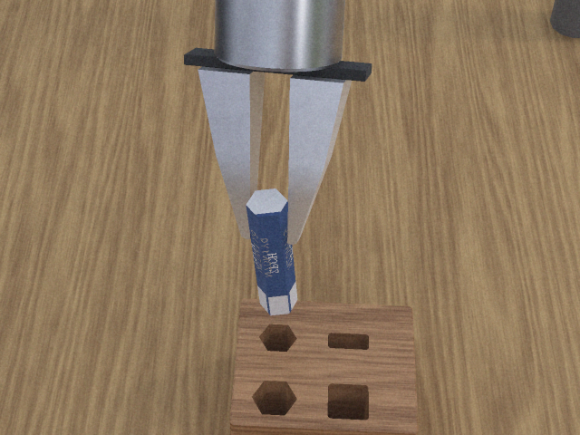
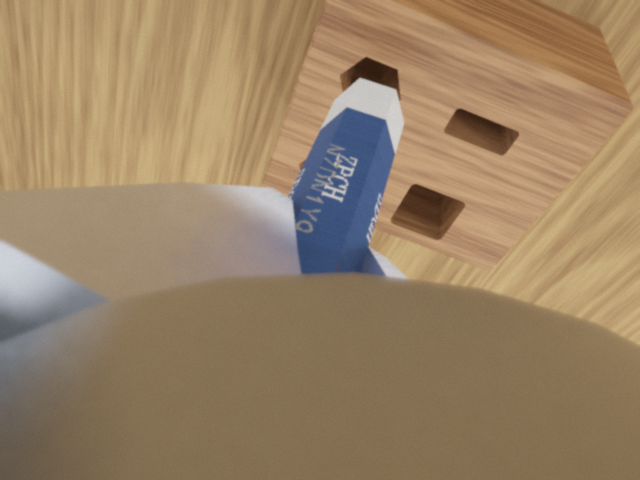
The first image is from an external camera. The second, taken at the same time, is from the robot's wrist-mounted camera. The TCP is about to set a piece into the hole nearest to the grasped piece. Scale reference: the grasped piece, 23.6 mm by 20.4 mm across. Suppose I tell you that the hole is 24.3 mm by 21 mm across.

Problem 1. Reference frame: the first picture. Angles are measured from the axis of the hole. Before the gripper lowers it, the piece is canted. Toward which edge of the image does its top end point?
Left
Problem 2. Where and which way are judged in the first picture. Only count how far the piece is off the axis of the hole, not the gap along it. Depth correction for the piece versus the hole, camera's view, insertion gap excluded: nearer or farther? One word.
nearer
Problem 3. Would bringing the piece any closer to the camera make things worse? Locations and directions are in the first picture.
No
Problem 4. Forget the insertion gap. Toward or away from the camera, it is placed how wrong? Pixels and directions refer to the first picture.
Too far away from the camera
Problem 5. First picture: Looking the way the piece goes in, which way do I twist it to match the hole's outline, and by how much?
Clockwise, 7°
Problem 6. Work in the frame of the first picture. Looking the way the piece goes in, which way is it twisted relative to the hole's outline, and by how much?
Counterclockwise, 7°
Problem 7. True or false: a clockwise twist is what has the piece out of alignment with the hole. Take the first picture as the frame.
False
